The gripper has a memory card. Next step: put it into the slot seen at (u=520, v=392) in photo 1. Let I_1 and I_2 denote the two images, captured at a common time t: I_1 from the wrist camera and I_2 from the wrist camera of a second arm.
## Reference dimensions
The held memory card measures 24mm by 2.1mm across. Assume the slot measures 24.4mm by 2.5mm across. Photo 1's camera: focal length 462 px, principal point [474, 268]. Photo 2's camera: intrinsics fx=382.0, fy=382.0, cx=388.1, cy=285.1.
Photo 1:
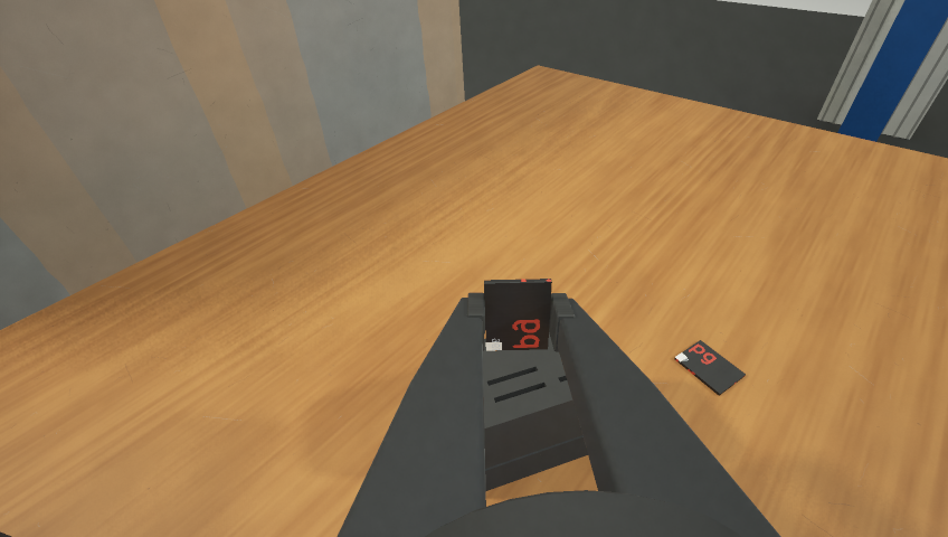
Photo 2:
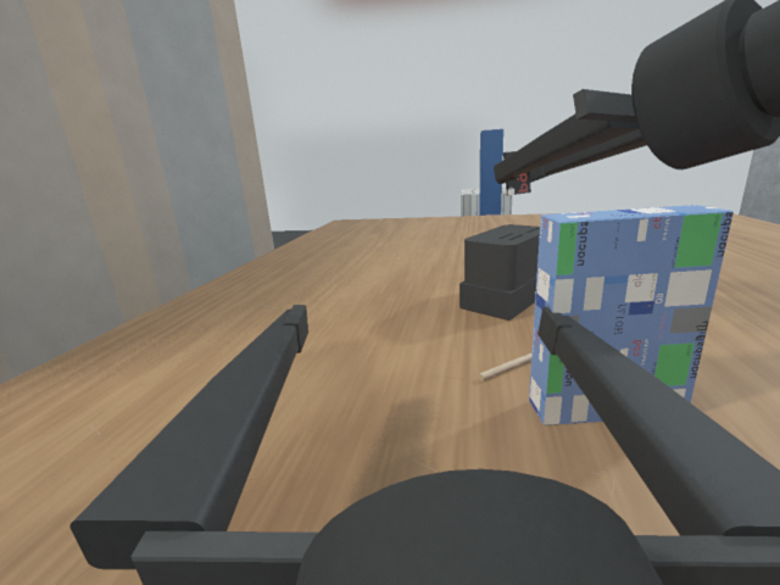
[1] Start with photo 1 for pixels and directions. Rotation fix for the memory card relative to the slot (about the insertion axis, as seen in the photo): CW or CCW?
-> CCW

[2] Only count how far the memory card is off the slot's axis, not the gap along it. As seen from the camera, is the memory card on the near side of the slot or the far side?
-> near

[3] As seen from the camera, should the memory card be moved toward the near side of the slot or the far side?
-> far

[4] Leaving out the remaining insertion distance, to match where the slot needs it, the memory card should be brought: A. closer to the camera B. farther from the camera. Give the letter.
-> B

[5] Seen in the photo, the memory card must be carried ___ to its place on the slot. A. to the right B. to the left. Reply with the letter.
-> A

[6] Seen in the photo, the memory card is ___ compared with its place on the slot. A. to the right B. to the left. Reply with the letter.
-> B

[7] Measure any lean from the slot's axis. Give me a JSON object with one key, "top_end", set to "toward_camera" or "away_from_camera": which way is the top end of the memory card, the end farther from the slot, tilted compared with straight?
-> {"top_end": "away_from_camera"}
